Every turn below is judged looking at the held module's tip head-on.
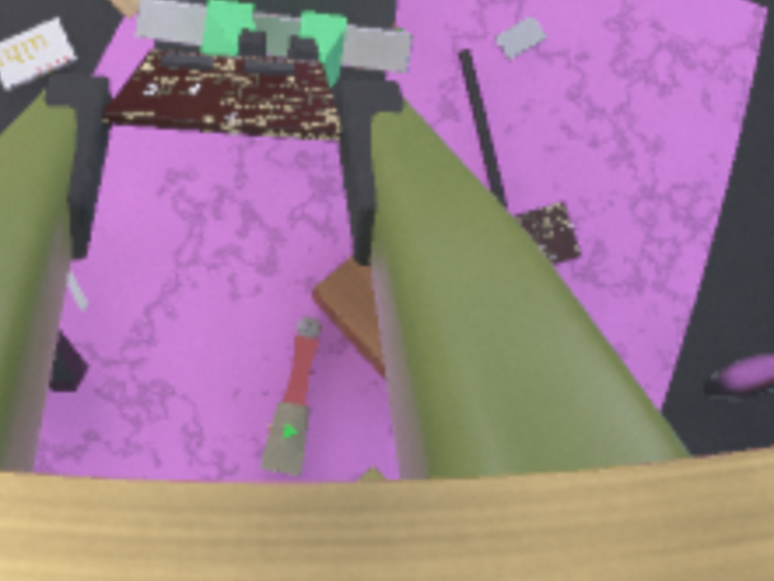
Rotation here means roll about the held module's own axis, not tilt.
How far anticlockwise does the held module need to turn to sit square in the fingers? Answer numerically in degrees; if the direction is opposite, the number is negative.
-2.7

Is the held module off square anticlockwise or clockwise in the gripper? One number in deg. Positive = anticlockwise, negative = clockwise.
+2.7
